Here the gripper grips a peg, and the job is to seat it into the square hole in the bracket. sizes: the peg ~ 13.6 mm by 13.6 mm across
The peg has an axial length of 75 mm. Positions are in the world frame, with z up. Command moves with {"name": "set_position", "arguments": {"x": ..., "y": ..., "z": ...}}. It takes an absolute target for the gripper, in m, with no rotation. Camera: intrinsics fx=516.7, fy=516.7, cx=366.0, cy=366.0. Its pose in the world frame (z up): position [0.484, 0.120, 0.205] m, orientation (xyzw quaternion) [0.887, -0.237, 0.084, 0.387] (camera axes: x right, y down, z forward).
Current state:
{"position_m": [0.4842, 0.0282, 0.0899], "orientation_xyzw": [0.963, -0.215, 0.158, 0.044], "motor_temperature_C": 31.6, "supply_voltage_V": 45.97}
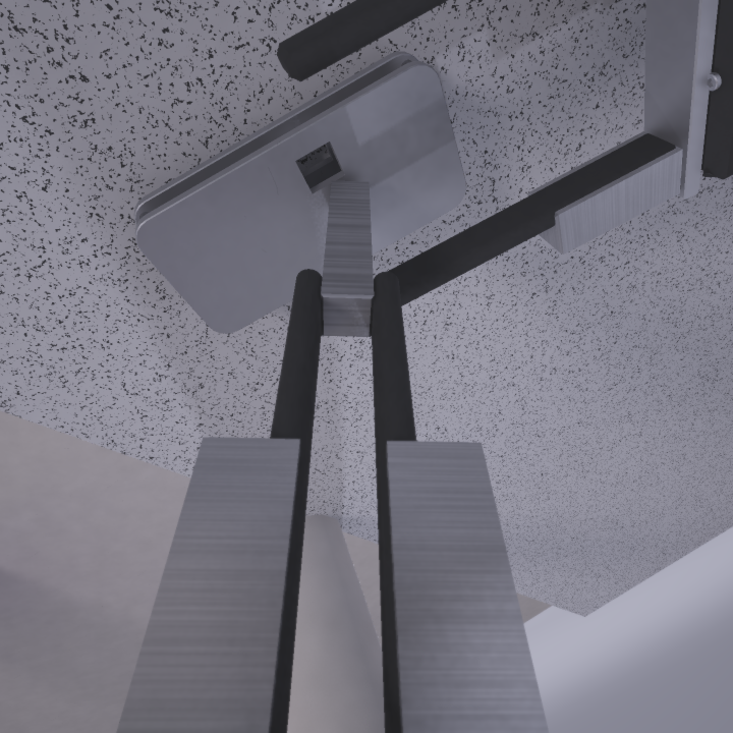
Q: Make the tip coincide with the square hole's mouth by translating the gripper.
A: {"name": "set_position", "arguments": {"x": 0.4797, "y": 0.0421, "z": 0.0861}}
